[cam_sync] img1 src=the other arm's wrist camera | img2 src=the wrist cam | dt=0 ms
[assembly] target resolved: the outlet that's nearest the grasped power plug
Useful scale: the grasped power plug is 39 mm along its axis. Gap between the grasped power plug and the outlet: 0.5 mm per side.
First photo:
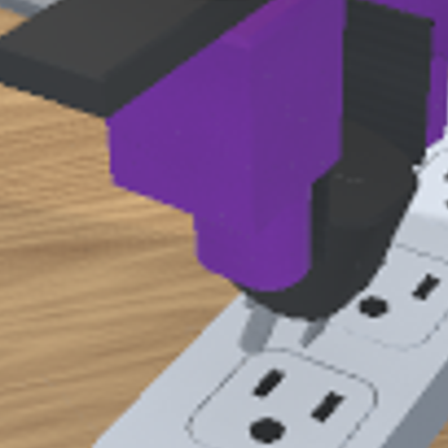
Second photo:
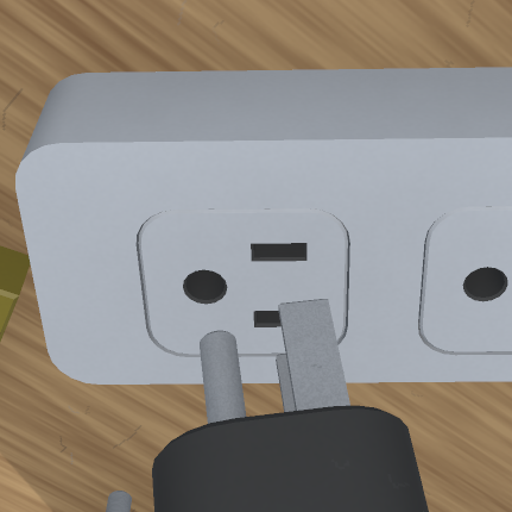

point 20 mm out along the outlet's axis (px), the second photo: (239, 387)
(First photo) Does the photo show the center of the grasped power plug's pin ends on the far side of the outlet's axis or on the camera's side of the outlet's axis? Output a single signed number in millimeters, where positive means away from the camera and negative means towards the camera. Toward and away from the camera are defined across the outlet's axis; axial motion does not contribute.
5.1
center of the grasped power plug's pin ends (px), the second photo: (261, 333)
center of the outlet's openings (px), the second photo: (245, 286)
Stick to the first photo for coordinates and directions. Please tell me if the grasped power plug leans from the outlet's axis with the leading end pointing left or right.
left
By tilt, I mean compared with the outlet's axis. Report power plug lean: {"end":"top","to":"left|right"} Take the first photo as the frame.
{"end":"top","to":"right"}
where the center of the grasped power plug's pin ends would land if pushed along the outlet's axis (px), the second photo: (264, 260)
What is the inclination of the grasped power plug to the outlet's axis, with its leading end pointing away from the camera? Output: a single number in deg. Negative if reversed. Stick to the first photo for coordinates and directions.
1.4
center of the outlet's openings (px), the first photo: (283, 411)
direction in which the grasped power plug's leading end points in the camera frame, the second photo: [-0.14, -0.75, 0.65]
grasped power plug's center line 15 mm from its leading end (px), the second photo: (278, 440)
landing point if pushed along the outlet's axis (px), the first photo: (268, 392)
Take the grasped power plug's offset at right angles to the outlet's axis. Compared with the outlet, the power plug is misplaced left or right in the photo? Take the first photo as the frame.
Left
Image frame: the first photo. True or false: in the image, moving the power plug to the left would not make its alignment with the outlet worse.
False
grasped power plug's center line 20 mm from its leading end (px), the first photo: (303, 251)
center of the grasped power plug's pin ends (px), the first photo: (268, 332)
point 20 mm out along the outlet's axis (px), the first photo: (283, 330)
